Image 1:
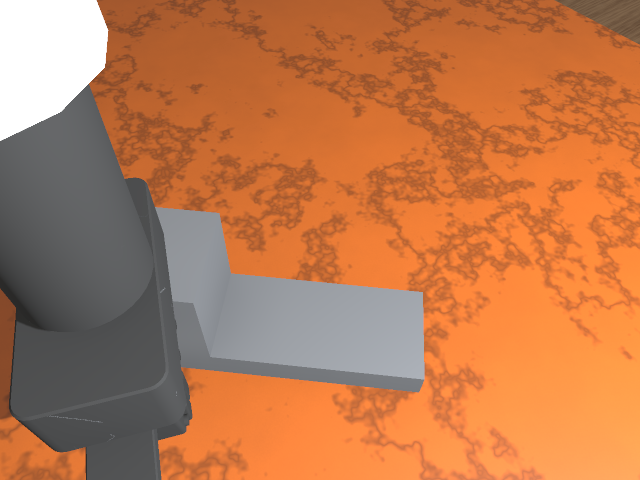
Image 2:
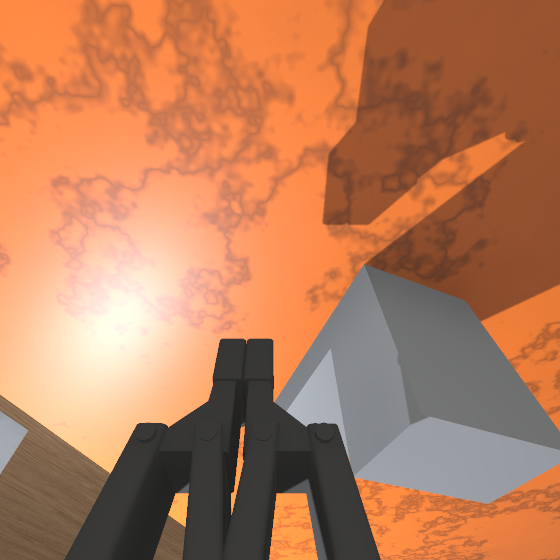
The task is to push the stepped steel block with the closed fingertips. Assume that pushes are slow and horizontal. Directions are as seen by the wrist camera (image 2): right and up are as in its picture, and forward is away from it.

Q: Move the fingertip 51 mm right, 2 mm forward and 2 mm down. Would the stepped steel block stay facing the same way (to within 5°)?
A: No
